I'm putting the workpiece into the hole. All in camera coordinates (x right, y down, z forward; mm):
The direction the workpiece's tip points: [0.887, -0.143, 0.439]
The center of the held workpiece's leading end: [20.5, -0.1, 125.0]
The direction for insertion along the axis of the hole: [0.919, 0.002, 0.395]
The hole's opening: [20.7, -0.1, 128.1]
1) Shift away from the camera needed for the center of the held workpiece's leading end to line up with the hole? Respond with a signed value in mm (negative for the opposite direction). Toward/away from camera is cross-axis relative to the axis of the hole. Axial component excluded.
2.8
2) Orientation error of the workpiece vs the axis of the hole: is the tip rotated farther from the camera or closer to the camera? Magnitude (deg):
Farther, 3 degrees
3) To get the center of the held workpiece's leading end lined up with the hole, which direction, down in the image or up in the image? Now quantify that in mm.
0.0 mm
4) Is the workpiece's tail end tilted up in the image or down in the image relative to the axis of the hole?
Down
